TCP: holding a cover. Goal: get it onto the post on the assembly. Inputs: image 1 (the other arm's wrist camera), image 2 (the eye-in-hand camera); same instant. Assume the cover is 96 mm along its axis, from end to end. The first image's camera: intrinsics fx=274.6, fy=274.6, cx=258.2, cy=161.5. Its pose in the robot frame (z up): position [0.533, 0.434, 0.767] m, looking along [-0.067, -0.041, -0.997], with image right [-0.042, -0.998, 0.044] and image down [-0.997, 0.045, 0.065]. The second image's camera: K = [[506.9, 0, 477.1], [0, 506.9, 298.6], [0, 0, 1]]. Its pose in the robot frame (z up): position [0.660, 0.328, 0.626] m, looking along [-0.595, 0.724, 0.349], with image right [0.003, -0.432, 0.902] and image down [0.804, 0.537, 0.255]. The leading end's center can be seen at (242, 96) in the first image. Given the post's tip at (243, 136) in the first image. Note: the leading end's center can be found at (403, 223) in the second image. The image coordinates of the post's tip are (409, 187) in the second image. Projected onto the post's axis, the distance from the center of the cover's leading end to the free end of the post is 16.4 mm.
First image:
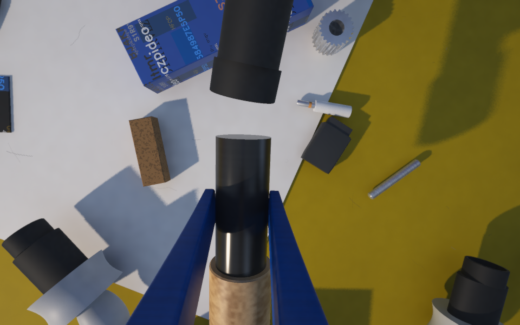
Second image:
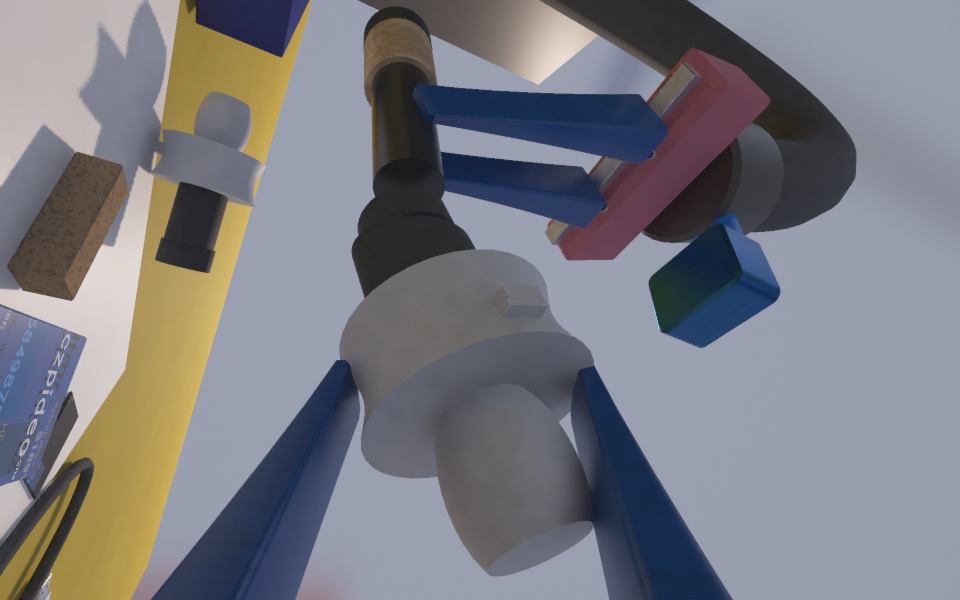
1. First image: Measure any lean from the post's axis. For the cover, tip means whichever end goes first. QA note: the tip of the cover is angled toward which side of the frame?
Left

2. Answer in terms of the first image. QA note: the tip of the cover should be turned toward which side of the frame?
Right

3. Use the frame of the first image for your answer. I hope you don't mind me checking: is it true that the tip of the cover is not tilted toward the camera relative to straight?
Yes

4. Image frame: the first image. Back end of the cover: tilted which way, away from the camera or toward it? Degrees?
Toward the camera, 10°

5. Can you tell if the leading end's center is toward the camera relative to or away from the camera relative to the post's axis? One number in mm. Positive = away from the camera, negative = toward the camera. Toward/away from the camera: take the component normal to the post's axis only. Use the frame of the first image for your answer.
2.6
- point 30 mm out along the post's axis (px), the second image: (415, 257)
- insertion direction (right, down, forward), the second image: [-0.13, -0.79, 0.60]
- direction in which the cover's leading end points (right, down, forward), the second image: [-0.35, -0.70, 0.62]
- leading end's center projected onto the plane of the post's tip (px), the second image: (400, 187)
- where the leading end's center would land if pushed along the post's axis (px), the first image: (241, 136)
